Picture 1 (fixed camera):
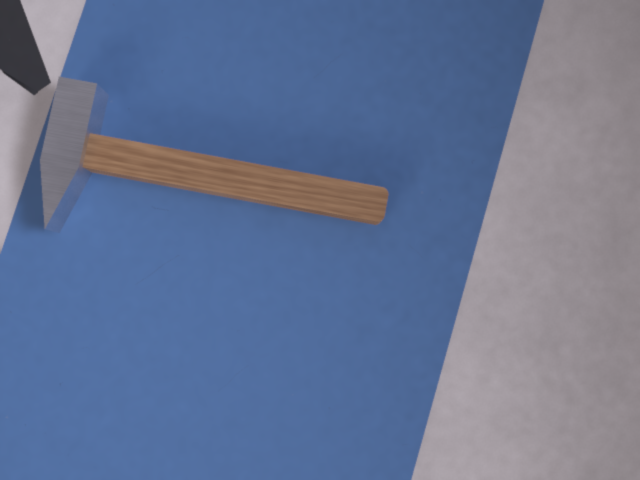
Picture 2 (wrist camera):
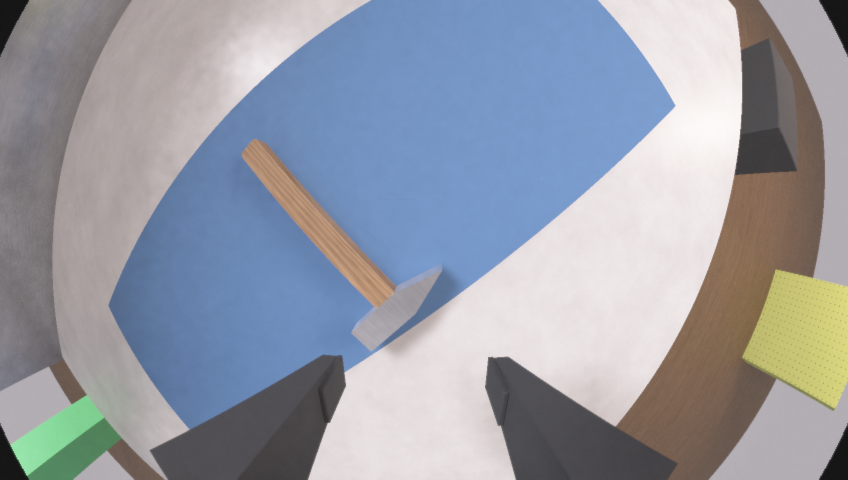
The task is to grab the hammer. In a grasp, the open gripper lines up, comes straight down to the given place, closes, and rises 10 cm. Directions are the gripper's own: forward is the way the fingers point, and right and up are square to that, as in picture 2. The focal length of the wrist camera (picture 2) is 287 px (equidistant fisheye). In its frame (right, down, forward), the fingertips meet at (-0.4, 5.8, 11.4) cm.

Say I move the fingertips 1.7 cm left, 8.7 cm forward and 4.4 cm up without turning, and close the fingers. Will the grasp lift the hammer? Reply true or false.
false
